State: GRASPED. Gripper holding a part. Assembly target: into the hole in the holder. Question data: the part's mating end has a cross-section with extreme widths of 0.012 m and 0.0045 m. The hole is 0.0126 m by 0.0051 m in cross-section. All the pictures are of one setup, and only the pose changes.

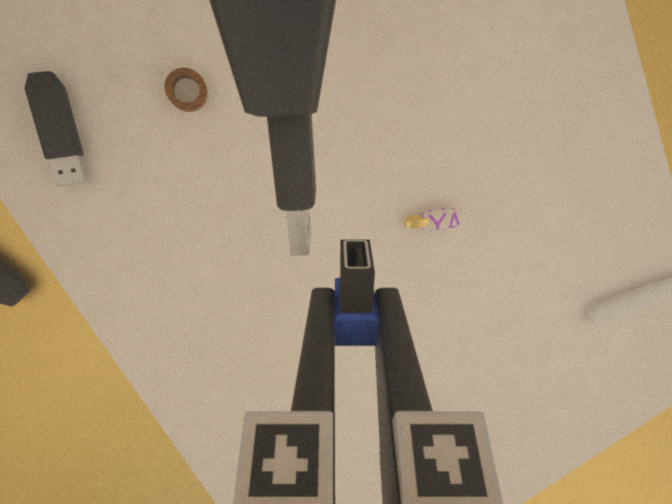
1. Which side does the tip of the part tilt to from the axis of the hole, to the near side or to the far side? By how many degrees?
2° to the near side

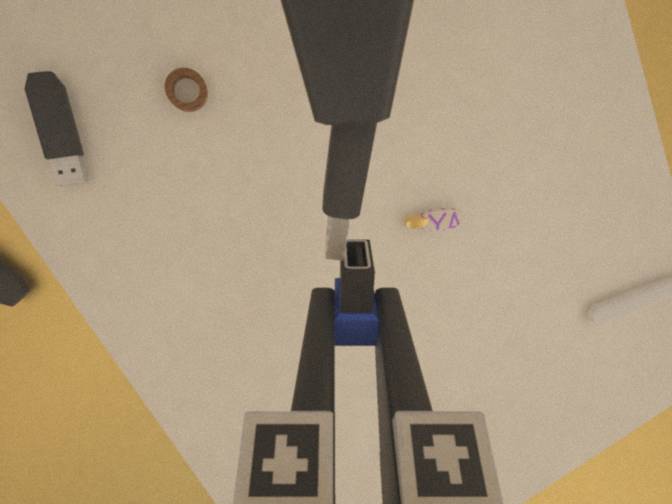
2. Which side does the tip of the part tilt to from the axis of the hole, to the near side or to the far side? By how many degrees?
3° to the far side
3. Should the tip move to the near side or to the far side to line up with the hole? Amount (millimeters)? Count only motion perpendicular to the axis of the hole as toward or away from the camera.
0 mm

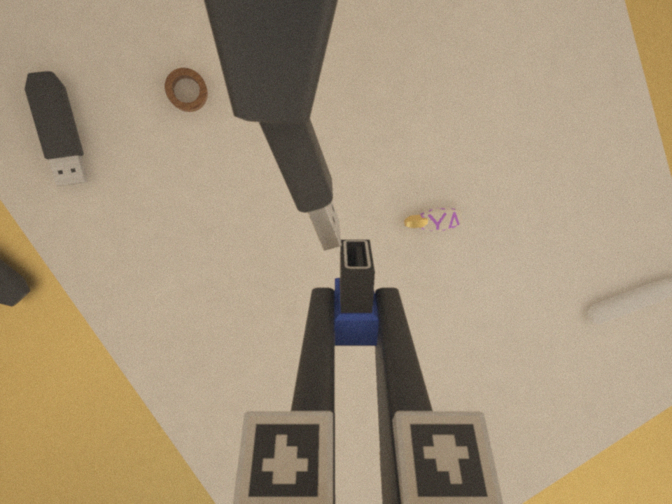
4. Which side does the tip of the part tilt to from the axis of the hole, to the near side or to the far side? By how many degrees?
7° to the far side
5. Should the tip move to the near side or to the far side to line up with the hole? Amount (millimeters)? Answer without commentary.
2 mm to the near side

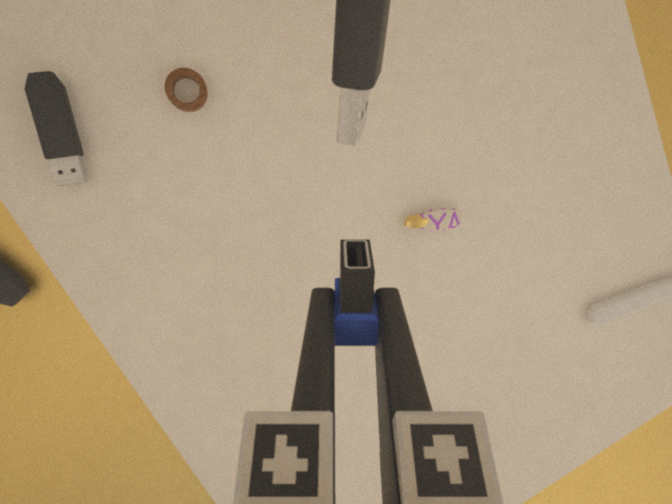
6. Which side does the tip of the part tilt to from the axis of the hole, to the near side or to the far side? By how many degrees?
9° to the far side
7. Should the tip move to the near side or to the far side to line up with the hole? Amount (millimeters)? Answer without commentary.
4 mm to the near side

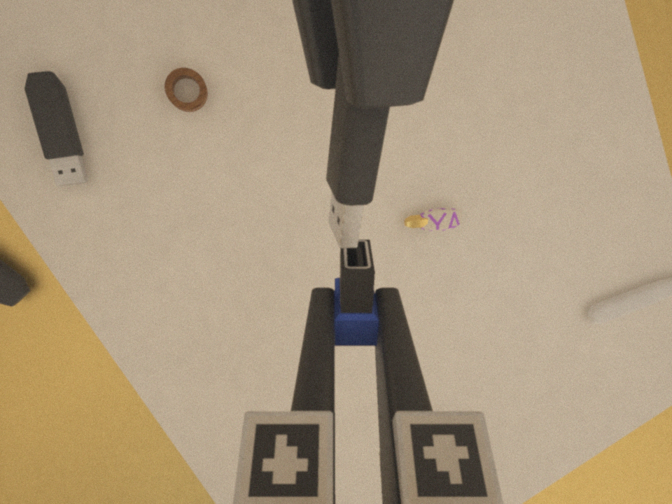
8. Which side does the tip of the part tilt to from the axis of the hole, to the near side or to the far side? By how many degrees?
4° to the far side
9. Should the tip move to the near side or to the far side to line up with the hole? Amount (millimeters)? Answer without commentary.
0 mm

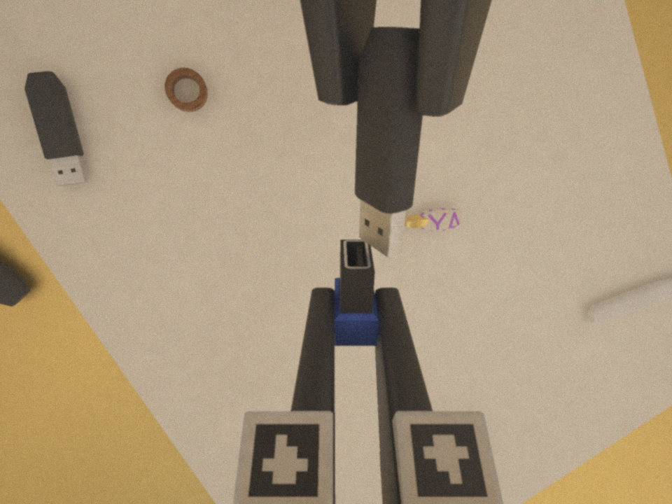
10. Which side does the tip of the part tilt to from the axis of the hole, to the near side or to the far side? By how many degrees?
0°

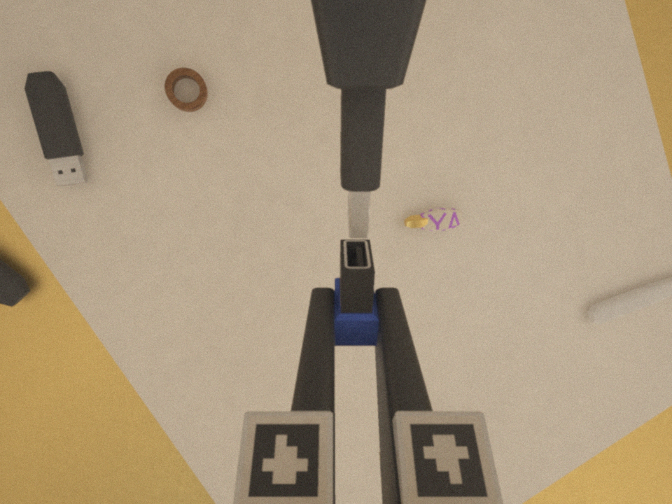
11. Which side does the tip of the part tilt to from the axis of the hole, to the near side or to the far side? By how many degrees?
0°
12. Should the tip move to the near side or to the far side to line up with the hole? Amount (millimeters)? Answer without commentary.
0 mm

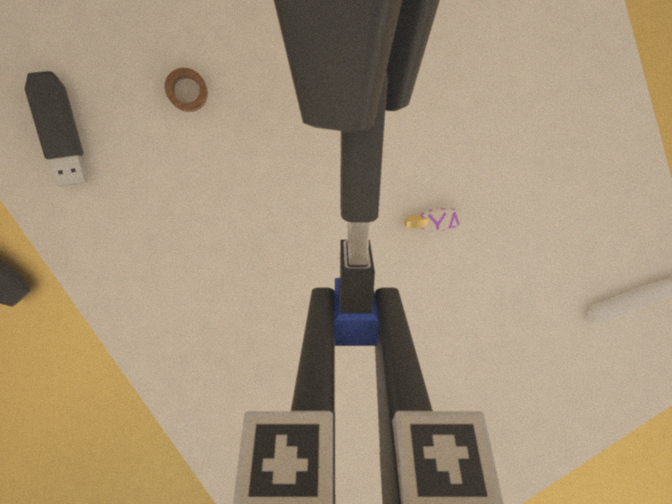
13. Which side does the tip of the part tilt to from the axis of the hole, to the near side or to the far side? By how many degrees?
0°
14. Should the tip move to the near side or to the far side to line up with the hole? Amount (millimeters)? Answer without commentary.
0 mm
